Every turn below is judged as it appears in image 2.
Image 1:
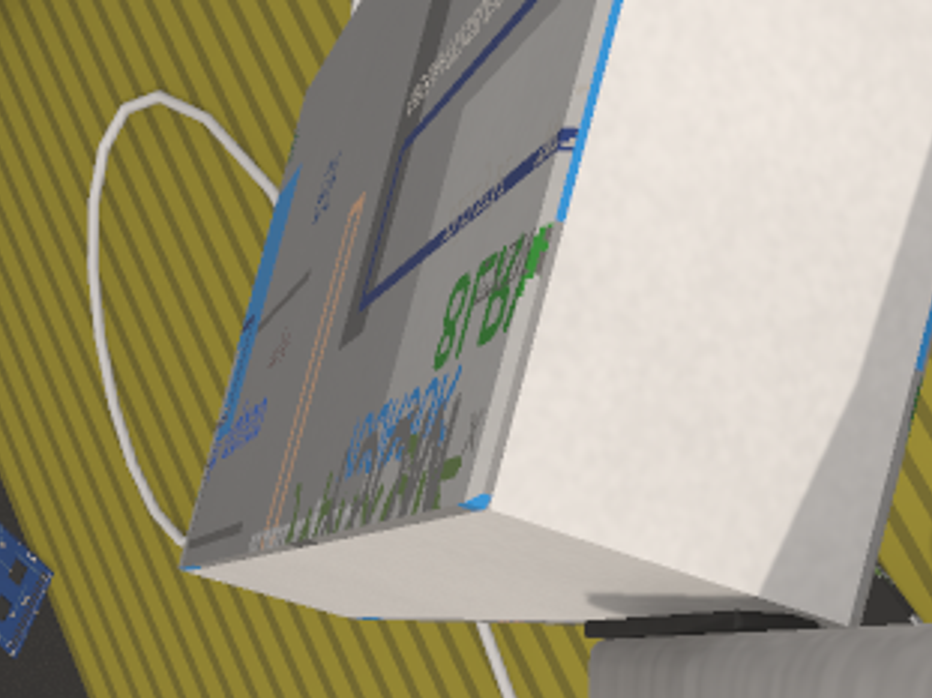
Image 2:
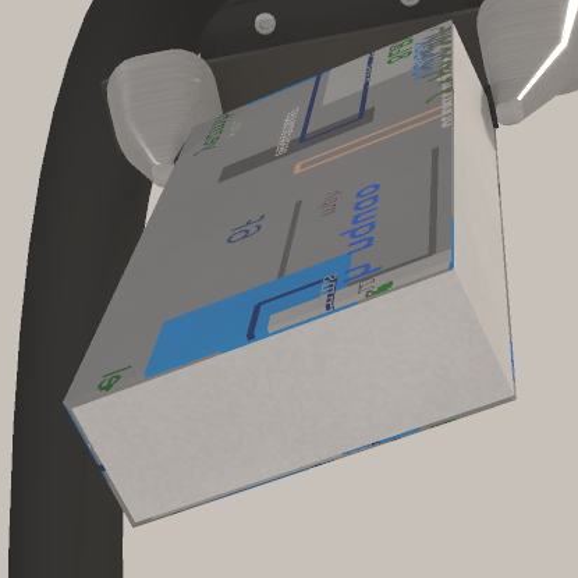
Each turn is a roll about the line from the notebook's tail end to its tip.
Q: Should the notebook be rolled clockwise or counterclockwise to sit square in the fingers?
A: Clockwise

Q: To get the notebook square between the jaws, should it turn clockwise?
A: Yes

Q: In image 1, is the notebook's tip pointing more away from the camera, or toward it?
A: Away
